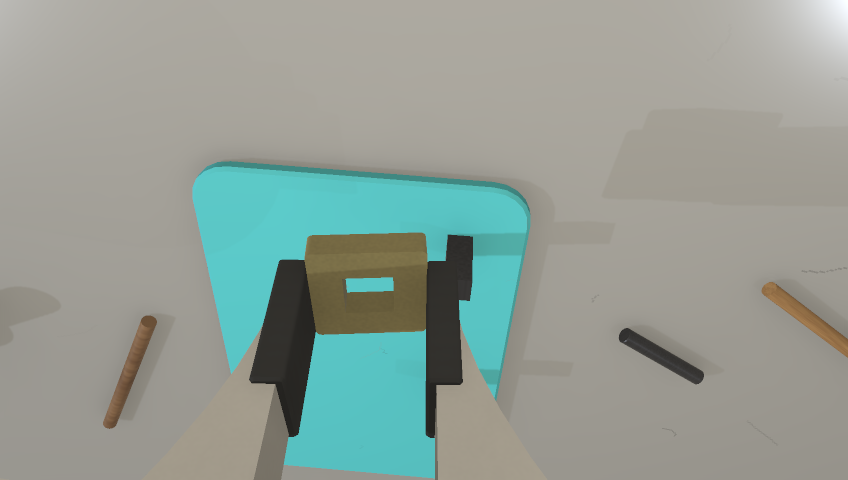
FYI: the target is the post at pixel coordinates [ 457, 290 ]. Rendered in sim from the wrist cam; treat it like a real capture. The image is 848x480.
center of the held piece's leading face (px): (369, 275)
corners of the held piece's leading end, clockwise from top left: (306, 234), (425, 231), (424, 310), (318, 314)
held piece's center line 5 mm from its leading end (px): (368, 293)
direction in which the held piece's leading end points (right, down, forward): [-0.05, -0.66, 0.75]
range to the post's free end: 14.8 cm
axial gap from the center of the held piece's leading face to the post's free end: 18 mm
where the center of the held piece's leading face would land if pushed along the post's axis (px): (380, 222)
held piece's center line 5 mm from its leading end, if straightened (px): (365, 292)
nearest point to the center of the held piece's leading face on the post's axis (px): (455, 345)
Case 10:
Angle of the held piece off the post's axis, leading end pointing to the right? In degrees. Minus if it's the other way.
-7
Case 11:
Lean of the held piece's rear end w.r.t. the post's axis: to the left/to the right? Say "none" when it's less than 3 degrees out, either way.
right
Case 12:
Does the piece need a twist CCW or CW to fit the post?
It needs a 2° twist CW.
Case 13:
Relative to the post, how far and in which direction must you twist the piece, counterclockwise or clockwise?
Twist it 2° clockwise.
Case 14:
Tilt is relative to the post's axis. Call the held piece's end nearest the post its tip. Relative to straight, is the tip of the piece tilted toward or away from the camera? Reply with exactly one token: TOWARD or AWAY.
TOWARD
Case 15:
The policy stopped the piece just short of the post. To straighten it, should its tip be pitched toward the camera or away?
Its tip should be pitched away from the camera.
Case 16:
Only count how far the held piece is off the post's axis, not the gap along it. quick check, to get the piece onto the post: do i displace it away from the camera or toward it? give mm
away from the camera, 17 mm
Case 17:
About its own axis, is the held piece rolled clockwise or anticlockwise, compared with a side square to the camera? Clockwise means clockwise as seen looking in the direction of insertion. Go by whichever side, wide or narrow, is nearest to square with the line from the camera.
anticlockwise
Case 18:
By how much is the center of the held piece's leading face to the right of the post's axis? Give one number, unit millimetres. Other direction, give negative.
-19
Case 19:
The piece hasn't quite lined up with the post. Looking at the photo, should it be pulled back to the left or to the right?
It should be pulled back to the right.
